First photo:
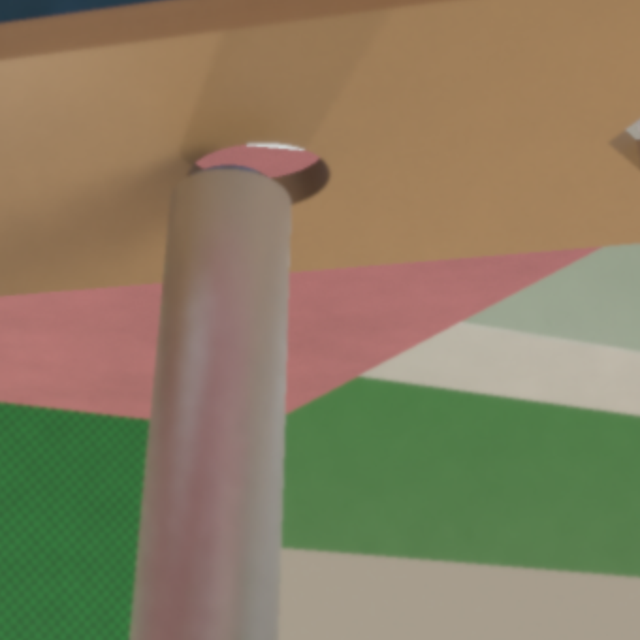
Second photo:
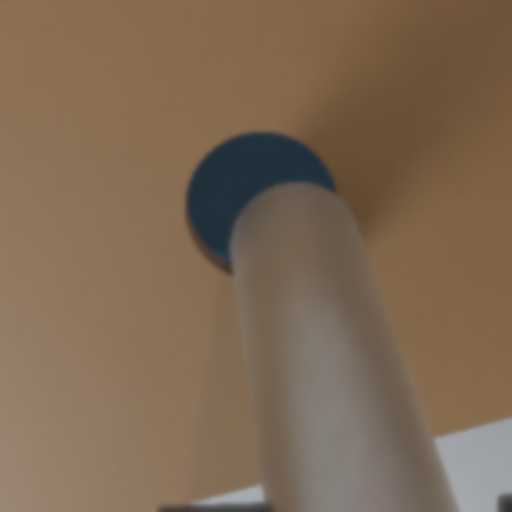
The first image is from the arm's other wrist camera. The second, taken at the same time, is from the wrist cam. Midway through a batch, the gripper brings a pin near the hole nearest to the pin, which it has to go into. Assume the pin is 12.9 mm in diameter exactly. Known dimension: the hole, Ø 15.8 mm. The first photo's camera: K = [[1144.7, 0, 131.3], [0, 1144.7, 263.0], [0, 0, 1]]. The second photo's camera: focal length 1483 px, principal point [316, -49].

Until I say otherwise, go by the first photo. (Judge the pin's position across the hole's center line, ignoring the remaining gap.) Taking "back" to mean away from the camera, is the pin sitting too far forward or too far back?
too far forward

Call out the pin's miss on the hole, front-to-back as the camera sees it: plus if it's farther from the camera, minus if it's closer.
-2.8 mm

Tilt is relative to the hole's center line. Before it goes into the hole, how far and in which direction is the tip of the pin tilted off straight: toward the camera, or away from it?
7° away from the camera

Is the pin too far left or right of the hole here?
left

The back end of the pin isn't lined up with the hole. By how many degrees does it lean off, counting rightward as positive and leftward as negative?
-4°
